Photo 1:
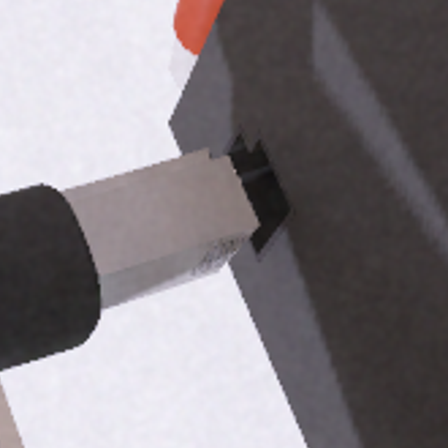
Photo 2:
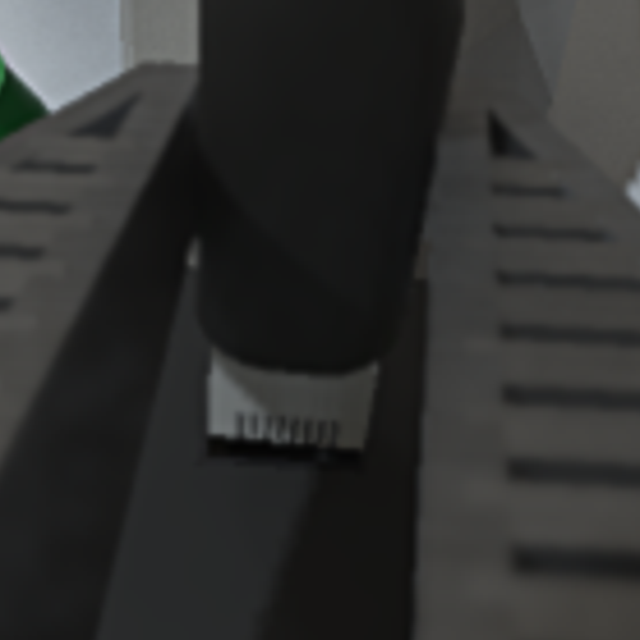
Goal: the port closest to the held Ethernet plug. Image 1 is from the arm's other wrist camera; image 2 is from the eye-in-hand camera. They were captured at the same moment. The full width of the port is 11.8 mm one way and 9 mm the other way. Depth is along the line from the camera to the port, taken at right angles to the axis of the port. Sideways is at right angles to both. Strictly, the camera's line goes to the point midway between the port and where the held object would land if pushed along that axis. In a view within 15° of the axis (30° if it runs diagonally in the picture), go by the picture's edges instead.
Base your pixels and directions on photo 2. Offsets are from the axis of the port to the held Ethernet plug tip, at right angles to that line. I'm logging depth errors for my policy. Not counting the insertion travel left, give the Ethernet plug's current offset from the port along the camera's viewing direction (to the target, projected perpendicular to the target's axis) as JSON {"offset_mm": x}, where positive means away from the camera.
{"offset_mm": -1}
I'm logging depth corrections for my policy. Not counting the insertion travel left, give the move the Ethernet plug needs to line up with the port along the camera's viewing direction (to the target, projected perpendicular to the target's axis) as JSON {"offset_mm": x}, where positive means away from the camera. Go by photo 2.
{"offset_mm": 1}
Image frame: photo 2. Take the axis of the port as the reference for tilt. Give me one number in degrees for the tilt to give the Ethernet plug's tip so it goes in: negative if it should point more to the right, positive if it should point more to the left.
-5°
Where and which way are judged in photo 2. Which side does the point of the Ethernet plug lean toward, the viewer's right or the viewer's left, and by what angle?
The viewer's left, 5°
